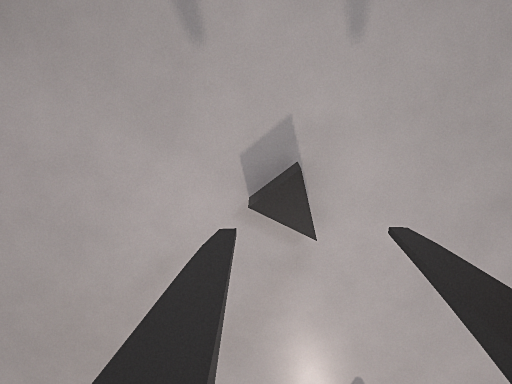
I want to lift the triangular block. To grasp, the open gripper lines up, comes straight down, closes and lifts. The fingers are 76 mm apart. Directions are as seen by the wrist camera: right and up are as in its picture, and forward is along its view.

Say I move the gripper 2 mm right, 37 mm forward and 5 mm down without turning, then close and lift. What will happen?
A finger catches its edge, and pushes it aside.

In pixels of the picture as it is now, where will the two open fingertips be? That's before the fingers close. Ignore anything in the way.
[244, 230] and [364, 229]

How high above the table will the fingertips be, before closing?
20 mm

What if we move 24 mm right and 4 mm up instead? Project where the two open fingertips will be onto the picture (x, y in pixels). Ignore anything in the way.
[284, 223] and [436, 221]

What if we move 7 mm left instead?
[223, 231] and [375, 229]

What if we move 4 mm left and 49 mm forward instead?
[235, 221] and [347, 220]

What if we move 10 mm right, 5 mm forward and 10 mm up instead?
[256, 210] and [403, 209]
